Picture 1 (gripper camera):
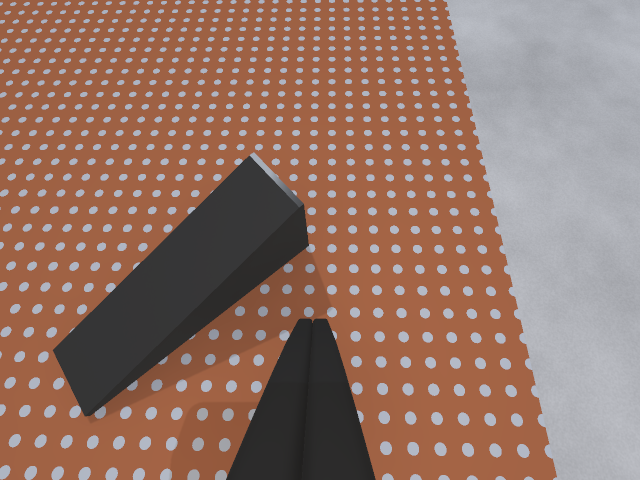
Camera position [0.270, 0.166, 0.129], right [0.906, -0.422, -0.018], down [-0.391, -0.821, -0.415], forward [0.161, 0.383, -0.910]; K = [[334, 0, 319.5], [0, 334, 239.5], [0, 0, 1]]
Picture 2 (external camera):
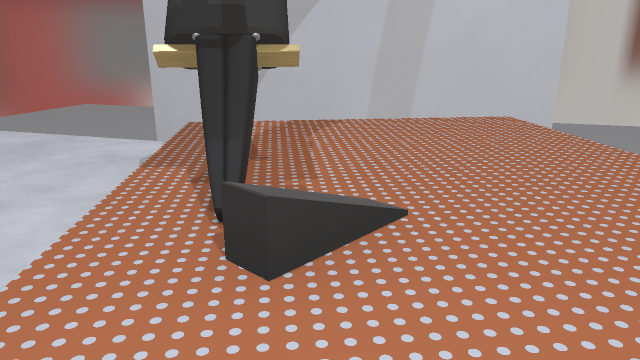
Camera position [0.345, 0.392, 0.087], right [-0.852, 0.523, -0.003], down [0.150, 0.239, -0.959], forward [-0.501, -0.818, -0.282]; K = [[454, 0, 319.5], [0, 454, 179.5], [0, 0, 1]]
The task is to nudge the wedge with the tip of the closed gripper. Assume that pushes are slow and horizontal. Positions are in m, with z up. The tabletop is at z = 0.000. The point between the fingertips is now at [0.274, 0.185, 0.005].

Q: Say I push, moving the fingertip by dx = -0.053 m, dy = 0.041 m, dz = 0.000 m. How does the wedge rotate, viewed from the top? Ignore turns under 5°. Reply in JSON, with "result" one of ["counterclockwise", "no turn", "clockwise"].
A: {"result": "clockwise"}

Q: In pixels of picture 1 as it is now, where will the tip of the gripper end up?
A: [141, 297]

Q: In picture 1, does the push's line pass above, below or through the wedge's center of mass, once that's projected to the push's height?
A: Below it

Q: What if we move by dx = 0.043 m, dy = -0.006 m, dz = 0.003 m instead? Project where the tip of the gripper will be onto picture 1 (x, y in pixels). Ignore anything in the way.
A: [425, 299]

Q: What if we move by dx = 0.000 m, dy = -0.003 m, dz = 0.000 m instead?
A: [316, 343]

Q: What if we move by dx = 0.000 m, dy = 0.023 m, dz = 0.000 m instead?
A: [289, 282]

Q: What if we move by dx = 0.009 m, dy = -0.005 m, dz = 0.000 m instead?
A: [340, 339]

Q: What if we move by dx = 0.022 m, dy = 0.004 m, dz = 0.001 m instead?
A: [362, 299]
